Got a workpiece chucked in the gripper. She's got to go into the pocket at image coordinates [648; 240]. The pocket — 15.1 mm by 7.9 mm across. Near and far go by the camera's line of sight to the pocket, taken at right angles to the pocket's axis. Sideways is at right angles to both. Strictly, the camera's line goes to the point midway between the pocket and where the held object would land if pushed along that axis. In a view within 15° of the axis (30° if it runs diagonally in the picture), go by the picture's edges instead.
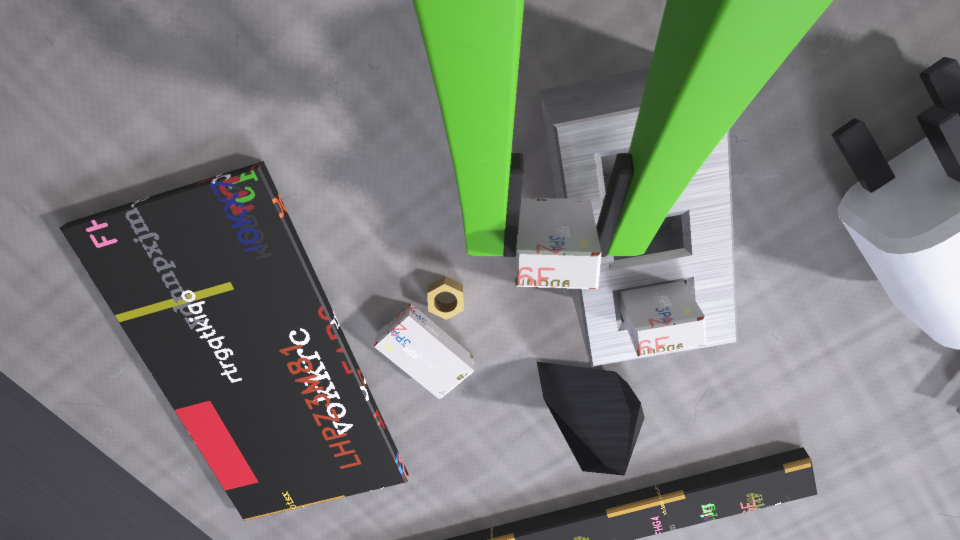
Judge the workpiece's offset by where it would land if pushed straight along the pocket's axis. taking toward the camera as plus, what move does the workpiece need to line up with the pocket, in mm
-15 mm

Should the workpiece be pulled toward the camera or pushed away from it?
pushed

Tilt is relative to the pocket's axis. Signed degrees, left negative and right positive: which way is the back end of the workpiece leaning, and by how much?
-4°

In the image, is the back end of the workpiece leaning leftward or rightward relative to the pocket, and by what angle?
Leftward, 4°

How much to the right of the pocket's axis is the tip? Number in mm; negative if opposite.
-16

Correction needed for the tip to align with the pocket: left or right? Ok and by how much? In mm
16 mm right

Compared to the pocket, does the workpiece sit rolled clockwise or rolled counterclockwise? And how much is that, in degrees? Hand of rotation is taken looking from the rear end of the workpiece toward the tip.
11° clockwise
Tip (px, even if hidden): [554, 213]
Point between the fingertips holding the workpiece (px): [554, 248]
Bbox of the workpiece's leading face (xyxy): [521, 199, 587, 228]
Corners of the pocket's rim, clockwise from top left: [611, 230], [683, 216], [685, 250], [615, 263]
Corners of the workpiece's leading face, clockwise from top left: [522, 199], [587, 200], [585, 228], [521, 226]
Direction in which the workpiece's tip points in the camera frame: [0.07, -0.45, 0.89]
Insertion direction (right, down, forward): [0.00, -0.44, 0.90]
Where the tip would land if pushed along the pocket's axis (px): [552, 208]
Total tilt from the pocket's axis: 4°
